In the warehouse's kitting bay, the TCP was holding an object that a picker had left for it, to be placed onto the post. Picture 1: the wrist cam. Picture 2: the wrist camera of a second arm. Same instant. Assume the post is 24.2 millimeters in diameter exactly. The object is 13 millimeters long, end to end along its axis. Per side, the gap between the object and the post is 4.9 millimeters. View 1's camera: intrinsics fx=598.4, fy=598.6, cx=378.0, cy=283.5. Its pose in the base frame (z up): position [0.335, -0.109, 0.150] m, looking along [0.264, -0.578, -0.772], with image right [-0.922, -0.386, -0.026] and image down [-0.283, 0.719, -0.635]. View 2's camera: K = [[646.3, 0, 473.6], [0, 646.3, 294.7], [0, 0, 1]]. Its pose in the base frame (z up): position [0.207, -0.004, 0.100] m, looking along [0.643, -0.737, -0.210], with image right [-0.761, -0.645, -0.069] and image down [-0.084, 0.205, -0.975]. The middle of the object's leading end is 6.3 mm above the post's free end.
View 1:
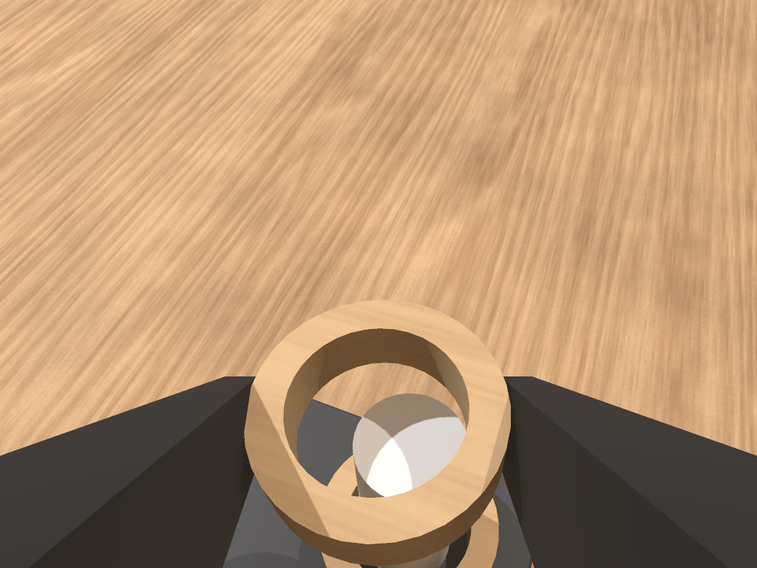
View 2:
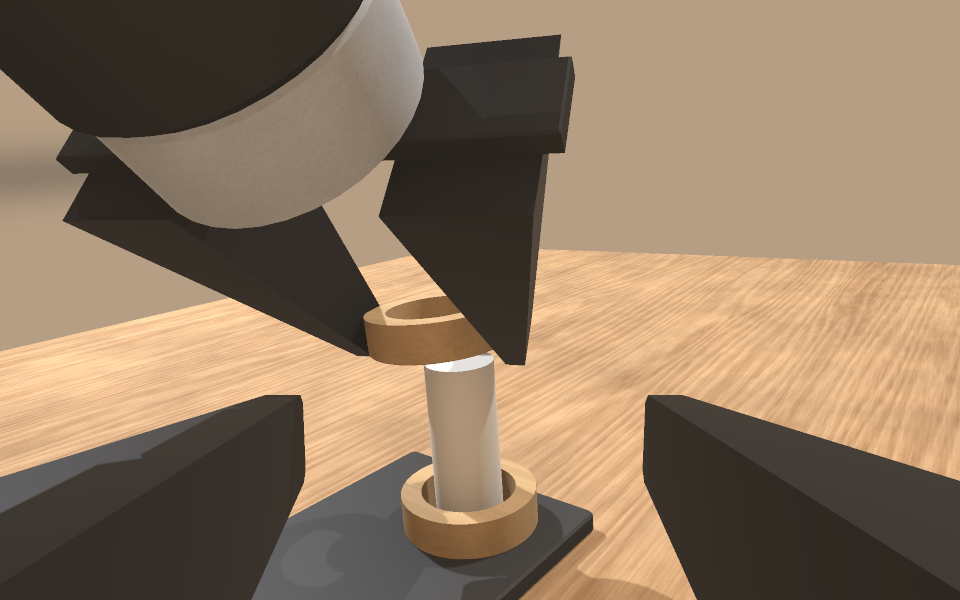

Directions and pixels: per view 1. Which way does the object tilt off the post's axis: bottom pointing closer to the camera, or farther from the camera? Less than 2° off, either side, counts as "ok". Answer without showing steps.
ok
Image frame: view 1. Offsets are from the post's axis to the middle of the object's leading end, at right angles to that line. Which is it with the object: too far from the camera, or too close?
Too close to the camera, 0.9 mm.
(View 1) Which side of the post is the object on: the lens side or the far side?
the lens side
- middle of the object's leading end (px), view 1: [381, 435]
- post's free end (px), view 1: [410, 444]
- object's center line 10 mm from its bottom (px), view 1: [376, 412]
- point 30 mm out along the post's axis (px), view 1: [413, 369]
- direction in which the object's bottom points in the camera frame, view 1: [0.08, 0.63, 0.77]
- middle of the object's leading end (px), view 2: [439, 343]
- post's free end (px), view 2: [458, 360]
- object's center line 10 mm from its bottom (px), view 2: [436, 314]
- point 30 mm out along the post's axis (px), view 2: [452, 274]
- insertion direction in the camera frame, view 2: [0.07, 0.98, 0.21]
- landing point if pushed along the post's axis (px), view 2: [441, 360]
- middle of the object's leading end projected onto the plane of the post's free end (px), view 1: [381, 449]
